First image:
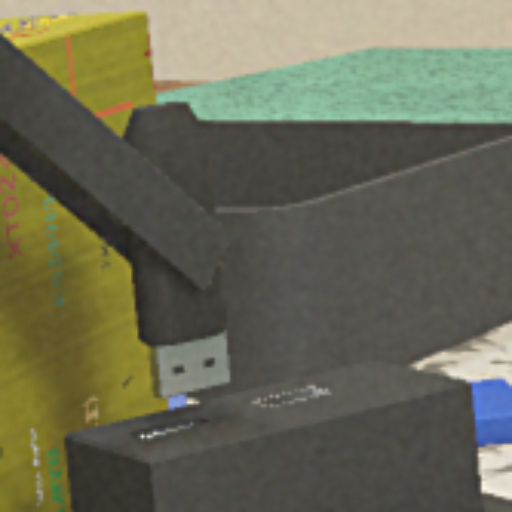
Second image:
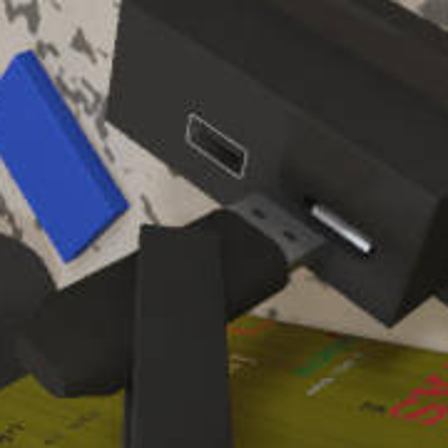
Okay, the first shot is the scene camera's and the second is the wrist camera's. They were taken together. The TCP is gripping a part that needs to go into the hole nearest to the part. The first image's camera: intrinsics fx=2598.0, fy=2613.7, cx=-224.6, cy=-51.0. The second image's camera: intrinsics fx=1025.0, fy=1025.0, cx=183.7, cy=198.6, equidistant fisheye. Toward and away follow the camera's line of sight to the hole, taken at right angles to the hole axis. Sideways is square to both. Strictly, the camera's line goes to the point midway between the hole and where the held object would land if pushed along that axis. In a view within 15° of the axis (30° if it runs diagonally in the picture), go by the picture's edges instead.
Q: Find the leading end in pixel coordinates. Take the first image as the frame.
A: (188, 389)
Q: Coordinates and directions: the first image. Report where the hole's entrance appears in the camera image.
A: (166, 427)
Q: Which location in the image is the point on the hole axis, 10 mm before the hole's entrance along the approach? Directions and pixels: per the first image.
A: (160, 368)
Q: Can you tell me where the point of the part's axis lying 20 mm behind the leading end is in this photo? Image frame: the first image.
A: (177, 272)
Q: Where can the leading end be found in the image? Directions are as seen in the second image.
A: (289, 226)
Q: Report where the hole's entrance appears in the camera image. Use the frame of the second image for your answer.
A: (337, 231)
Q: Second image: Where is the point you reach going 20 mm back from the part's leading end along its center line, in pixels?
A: (197, 278)
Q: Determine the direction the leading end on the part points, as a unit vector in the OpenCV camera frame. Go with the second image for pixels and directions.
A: [0.70, -0.35, 0.62]
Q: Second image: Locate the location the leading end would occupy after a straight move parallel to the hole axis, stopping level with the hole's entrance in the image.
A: (311, 213)
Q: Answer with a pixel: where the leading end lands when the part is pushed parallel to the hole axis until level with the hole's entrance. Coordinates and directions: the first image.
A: (192, 421)
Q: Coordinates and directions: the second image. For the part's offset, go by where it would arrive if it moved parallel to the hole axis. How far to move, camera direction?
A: 2.9 mm toward the camera.
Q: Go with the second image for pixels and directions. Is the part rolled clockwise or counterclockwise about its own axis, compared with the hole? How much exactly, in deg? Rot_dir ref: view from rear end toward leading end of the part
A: 0 deg
